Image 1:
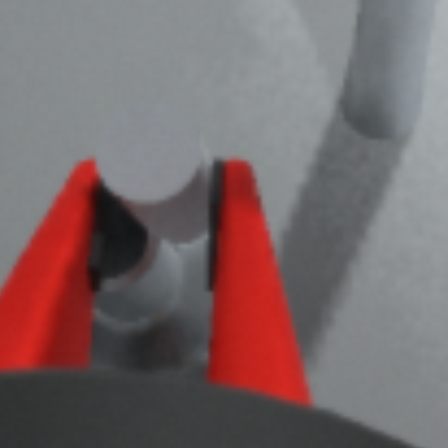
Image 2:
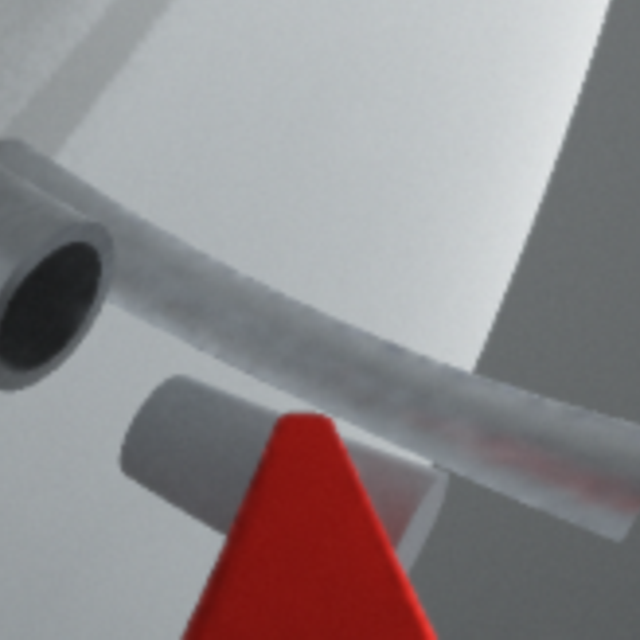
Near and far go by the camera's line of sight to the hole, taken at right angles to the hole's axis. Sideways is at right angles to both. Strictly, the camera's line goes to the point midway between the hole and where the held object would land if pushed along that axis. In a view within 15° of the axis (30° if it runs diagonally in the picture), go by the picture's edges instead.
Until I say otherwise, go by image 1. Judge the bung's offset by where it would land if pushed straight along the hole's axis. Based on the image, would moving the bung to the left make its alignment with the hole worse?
No

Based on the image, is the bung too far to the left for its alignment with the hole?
No

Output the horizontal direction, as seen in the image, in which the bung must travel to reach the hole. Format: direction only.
left

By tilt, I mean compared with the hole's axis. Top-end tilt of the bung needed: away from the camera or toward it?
The top end needs tilting 2.4° toward the camera.

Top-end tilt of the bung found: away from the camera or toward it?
The top end is tilted 2.4° away from the camera.

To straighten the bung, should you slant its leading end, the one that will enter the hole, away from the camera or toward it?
away

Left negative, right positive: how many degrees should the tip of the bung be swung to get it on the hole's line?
-2.6°
